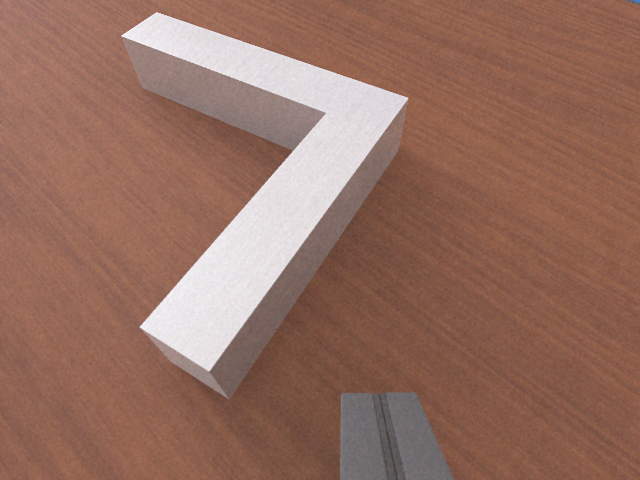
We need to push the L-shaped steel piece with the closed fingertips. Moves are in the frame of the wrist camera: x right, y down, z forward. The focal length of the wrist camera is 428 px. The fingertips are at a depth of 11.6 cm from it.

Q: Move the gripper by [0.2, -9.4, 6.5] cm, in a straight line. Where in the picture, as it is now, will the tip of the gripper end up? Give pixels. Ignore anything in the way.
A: [362, 138]

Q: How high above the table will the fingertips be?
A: 1.1 cm

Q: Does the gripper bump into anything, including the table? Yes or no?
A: Yes
